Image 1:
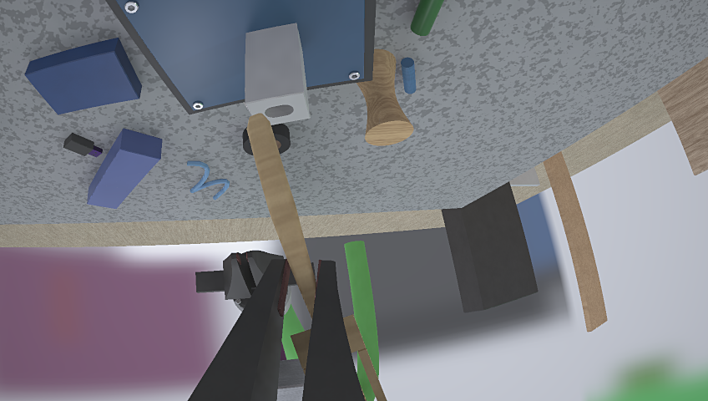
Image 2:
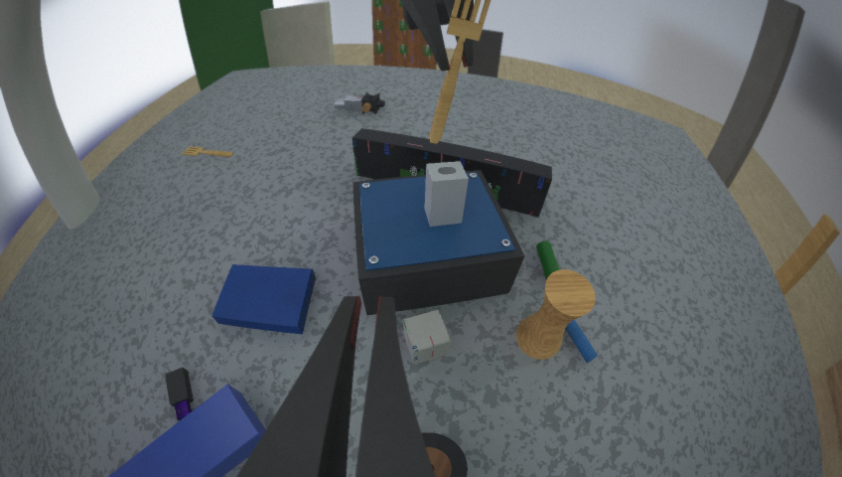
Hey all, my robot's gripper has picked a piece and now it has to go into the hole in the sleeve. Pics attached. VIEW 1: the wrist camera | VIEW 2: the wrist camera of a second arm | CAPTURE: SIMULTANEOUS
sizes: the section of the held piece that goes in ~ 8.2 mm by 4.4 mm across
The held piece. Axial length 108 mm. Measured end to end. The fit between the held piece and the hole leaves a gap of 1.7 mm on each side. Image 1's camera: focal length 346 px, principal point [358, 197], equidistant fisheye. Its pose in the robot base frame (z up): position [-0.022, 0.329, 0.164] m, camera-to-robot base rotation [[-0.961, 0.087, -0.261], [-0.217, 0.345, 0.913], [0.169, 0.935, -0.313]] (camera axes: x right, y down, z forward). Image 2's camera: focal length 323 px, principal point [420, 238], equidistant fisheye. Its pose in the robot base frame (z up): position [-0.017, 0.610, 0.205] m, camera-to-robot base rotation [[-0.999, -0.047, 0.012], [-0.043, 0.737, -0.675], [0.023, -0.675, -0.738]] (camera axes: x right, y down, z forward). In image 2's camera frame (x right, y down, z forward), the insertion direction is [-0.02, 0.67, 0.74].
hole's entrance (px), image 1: [279, 111]
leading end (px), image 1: [255, 116]
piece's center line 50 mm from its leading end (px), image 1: [298, 257]
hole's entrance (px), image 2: [447, 170]
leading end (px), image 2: [433, 142]
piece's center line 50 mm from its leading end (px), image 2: [453, 69]
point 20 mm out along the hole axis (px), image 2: [449, 143]
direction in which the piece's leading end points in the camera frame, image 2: [-0.21, 0.68, 0.70]
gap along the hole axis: 11.5 mm
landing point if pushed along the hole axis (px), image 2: [433, 157]
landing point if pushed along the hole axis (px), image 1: [255, 89]
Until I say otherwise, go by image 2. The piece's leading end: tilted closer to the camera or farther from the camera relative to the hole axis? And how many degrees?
closer, 2.6 deg
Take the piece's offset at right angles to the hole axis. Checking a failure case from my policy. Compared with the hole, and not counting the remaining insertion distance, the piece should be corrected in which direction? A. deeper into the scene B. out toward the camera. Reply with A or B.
B
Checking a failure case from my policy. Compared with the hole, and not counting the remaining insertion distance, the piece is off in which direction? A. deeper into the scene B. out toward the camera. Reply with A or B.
A
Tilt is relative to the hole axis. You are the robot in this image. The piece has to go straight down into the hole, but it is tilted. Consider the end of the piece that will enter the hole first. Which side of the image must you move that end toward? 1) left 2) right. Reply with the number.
2
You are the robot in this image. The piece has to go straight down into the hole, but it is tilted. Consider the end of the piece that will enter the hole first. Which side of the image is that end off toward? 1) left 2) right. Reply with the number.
1
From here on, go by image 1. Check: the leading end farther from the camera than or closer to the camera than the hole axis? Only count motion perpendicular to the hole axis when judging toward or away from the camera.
closer
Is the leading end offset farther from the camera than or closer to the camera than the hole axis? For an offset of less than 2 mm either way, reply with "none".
closer
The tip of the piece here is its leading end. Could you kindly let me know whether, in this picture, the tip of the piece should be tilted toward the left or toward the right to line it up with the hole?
The tip should be tilted toward the right.
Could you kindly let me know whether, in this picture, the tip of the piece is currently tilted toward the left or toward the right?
The tip is tilted toward the left.
